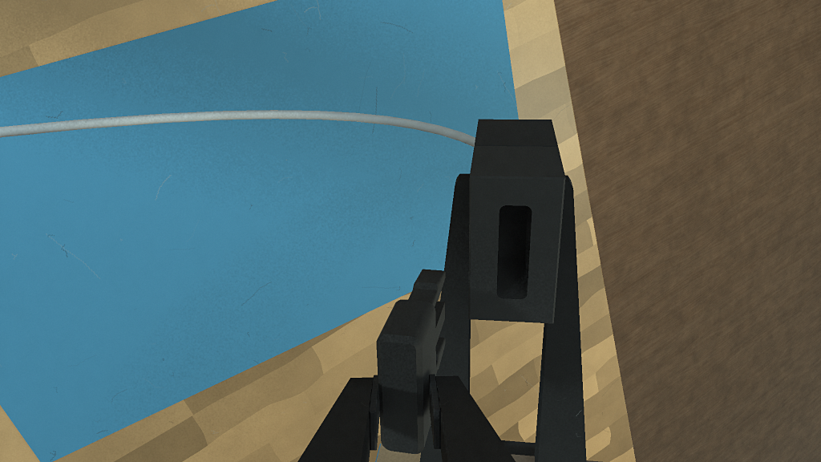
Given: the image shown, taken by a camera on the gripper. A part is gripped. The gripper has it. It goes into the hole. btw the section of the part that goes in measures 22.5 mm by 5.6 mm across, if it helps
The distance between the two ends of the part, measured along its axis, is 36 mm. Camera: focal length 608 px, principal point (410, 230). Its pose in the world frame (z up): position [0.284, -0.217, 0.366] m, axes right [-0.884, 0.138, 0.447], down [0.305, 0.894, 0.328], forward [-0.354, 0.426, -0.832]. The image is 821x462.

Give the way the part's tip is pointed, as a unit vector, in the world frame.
[-0.62, 0.09, -0.78]
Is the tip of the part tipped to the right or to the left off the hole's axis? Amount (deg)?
right, 4°
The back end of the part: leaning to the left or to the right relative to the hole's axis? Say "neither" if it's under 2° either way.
left
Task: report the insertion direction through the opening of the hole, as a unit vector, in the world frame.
[-0.57, 0.01, -0.82]
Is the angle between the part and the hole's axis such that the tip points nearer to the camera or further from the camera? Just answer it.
further
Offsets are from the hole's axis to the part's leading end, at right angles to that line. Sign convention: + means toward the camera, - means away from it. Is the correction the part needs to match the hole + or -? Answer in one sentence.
The correction is +.
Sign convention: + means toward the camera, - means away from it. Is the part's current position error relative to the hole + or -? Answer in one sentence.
The error is -.
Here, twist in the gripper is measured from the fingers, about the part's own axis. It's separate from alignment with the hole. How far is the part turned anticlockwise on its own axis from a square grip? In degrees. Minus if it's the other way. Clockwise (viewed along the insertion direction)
1
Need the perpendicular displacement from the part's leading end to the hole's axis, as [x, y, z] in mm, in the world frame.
[-16.3, -12.9, 11.3]
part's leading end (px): (433, 308)
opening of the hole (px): (513, 254)
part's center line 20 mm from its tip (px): (416, 353)
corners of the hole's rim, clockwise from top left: (499, 205), (532, 206), (526, 299), (496, 298)
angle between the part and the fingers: 20°
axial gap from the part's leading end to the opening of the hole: 1.1 mm
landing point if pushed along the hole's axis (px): (434, 305)
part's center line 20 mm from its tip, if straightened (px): (423, 359)
